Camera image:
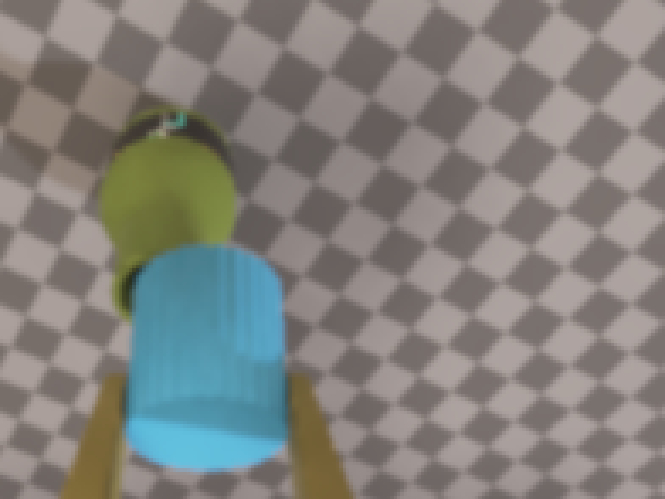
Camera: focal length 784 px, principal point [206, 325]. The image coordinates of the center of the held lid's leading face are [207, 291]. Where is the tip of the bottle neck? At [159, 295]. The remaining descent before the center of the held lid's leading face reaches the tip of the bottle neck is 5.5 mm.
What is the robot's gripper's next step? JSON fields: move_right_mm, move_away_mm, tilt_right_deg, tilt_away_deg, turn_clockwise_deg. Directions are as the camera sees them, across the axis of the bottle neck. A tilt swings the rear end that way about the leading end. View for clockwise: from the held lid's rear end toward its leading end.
{"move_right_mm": -7.6, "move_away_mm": 4.5, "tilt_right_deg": -1, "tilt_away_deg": -22, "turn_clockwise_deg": 0}
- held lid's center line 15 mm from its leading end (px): [207, 374]
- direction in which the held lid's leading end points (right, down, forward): [0.01, -0.82, 0.57]
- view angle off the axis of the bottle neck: 32°
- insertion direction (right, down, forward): [0.00, -0.55, 0.83]
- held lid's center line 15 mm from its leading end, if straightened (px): [207, 347]
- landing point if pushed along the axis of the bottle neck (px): [207, 274]
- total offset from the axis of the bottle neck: 8.9 mm
